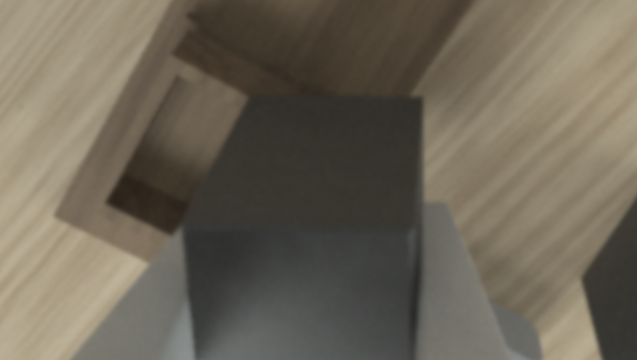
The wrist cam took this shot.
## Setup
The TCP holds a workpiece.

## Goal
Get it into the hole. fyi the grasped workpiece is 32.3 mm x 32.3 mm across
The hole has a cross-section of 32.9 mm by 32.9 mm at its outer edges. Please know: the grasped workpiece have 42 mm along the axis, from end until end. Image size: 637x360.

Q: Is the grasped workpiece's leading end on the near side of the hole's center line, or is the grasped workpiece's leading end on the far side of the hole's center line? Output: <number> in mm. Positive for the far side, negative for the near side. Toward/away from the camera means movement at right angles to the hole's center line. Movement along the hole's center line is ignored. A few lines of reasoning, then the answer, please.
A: Leading end at (339, 170), hole at (215, 180)
Gap along the axis ≈ 1.9 mm
Pushed straight in, it lands at (340, 165)
Its miss has a component of 50.9 px to the near side
Scale that way ≈ 4.45 px/mm
Offset = 50.9 / 4.45 = 11.4 mm
Final answer: -11.4
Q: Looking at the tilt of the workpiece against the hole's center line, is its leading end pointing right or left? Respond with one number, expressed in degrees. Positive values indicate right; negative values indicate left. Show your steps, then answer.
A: Leading end at (339, 170)
30 mm back along its center line: (315, 270)
If it were straight, that would be at (318, 274)
The difference has a component of 4.5 px left
At about 6.36 px/mm, that's 4.5 / 6.36 = 0.7 mm
Its back end leans asin(0.7 / 30) = 1° that way, so its leading end points right
Final answer: 1
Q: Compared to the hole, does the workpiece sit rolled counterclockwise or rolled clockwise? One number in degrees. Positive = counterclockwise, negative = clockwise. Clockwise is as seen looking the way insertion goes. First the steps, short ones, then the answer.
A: Across its leading end, its midline runs from (259, 169) to (420, 171)
Matched to the hole, that would run from (269, 131) to (408, 208)
So it's rolled about 32° counterclockwise
Final answer: 32
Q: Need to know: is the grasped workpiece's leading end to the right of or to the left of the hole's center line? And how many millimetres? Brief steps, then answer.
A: Leading end at (339, 170), hole at (215, 180)
Gap along the axis ≈ 1.9 mm
Pushed straight in, it lands at (340, 165)
Its miss has a component of 113.7 px right
Scale that way ≈ 5.16 px/mm
Offset = 113.7 / 5.16 = 22.0 mm
Final answer: Right, 22.0 mm
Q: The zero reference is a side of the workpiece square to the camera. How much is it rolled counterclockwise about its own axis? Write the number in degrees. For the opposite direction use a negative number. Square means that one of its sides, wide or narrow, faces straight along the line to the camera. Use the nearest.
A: 14
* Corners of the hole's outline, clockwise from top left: (177, 74), (330, 156), (251, 276), (103, 203)
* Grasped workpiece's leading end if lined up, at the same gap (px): (213, 185)
